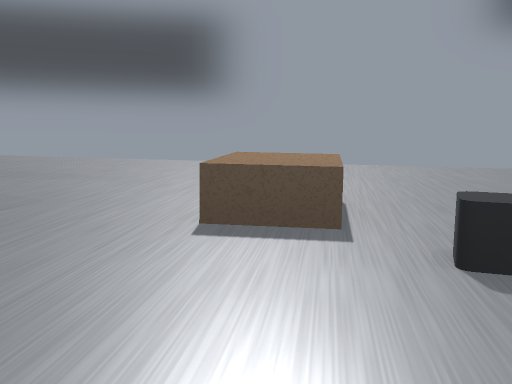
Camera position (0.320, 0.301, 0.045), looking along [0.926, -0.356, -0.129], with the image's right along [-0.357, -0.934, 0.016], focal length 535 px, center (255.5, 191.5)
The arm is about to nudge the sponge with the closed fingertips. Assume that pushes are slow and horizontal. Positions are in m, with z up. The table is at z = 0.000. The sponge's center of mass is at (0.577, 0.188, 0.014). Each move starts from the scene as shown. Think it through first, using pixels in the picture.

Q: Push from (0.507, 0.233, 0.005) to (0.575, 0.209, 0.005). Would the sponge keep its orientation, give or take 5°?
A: Center of mass: (279, 183)
Path: (244, 228) to (243, 201)
Looking along the push, its line passes 0.019 m left of the center of mass.
Pushing on the left turns it clockwise.
Answer: No.

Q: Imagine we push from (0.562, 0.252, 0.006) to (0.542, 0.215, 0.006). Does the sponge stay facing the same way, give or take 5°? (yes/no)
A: Center of mass: (279, 183)
Path: (165, 206) to (255, 210)
Looking along the push, its line passes 0.045 m right of the center of mass.
Pushing on the right turns it counterclockwise.
Answer: no
